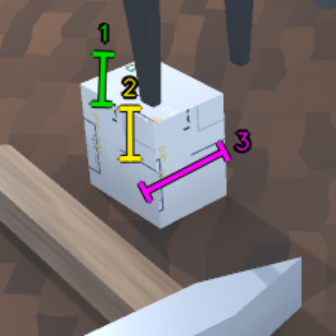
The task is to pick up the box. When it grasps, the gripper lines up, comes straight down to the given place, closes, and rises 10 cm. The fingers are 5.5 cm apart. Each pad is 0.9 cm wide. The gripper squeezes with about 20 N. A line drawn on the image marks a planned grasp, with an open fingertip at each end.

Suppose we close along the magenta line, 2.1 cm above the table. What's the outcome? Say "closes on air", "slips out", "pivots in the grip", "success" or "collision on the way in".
success
